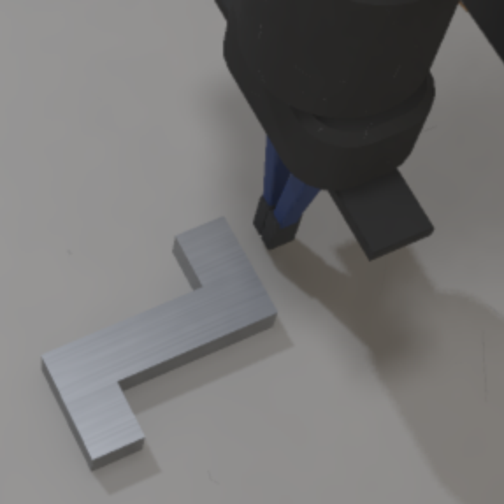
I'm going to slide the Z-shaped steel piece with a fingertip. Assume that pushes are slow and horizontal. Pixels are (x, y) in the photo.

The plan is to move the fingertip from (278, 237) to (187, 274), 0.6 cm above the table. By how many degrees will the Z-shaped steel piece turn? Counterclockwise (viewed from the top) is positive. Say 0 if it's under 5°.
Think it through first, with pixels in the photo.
In the photo, it goes mostly left.
The center of mass is at (159, 340).
The push's line passes above the center of mass.
Pushing left, above the center of mass, turns it counterclockwise.
Answer: 9
